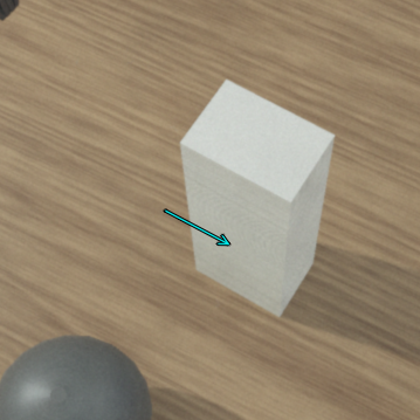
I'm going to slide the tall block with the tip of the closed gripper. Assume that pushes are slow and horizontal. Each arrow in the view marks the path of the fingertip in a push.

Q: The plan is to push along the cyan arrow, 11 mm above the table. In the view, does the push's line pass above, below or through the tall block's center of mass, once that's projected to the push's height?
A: Through it

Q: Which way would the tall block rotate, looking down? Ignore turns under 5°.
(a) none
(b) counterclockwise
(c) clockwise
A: a
